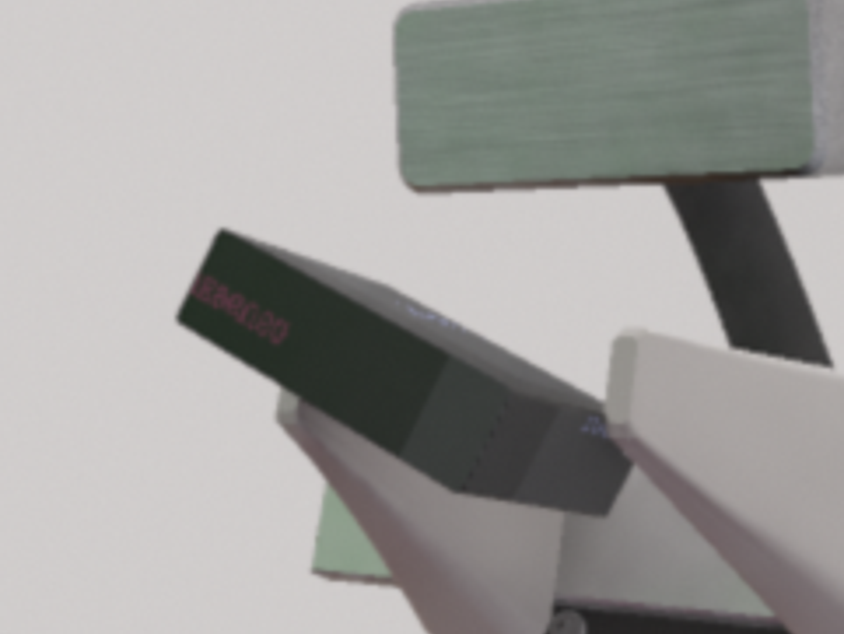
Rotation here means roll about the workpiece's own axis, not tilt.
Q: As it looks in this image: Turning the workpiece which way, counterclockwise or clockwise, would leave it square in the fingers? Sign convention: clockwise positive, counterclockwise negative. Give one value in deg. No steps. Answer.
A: -26

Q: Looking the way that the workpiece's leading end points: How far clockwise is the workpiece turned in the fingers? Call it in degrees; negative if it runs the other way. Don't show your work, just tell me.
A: -26

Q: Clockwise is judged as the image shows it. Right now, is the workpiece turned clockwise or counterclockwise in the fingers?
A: Clockwise
